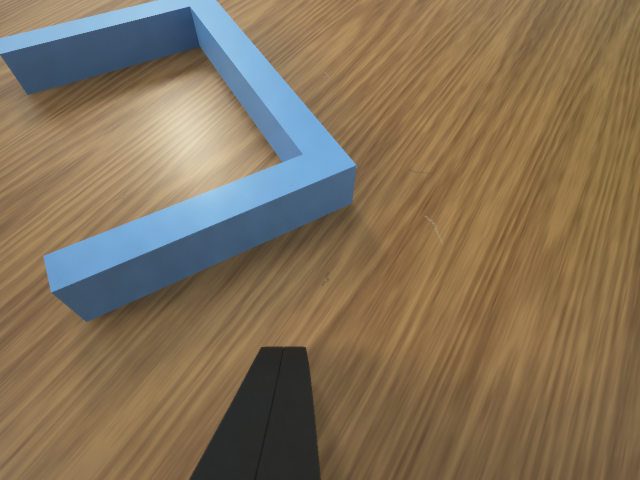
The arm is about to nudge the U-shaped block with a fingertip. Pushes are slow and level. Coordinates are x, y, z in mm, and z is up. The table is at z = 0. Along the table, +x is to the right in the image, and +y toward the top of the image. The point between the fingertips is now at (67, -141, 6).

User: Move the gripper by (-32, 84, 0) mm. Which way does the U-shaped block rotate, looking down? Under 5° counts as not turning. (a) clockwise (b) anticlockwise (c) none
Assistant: c

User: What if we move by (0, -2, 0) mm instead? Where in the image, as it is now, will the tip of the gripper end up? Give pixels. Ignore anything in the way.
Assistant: (283, 357)

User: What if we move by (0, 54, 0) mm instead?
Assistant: (291, 213)
